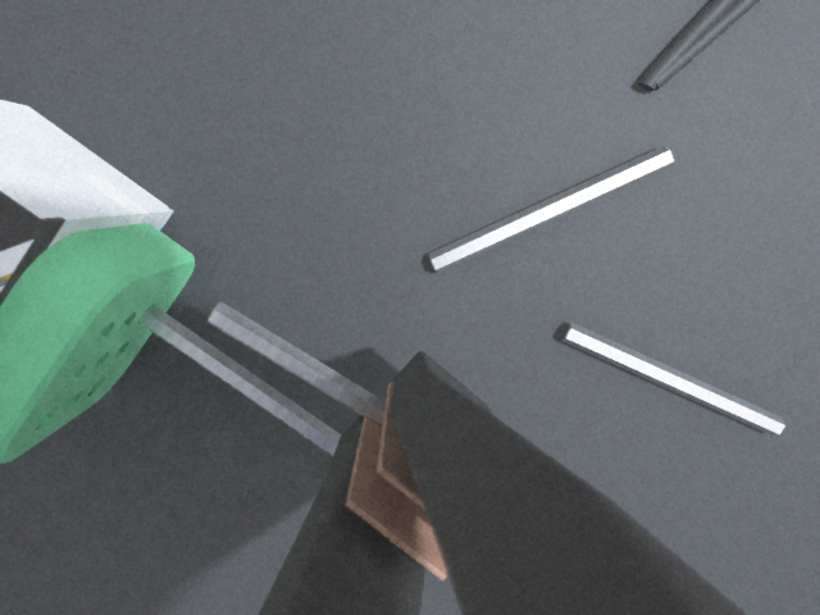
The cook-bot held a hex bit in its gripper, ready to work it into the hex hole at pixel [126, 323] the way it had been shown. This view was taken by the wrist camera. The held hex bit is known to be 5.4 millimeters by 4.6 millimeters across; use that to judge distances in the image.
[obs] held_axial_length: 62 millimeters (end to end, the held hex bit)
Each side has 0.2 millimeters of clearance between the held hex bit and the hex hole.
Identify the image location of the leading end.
(213, 311)
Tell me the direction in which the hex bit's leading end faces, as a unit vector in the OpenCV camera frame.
[-0.84, -0.53, -0.10]
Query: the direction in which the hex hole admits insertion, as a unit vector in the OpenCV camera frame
[-0.80, -0.59, -0.11]
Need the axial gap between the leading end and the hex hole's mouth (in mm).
12.4 mm
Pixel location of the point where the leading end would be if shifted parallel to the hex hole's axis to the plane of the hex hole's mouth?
(162, 275)
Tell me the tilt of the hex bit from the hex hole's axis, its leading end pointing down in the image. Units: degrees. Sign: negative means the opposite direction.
3.8
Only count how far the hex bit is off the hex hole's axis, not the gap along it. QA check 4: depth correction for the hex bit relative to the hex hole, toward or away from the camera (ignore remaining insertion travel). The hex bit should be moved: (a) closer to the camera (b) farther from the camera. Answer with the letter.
b
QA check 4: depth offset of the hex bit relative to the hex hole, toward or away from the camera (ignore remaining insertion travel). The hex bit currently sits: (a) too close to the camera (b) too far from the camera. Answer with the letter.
a
